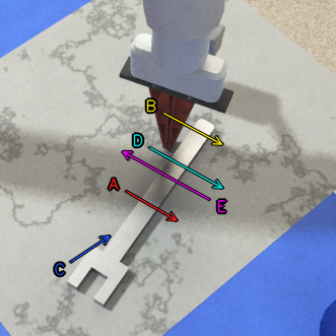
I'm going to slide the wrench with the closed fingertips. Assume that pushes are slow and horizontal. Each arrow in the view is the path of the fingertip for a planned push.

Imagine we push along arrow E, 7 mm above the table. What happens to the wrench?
It slides, and turns counterclockwise by about 35° (seen from above).
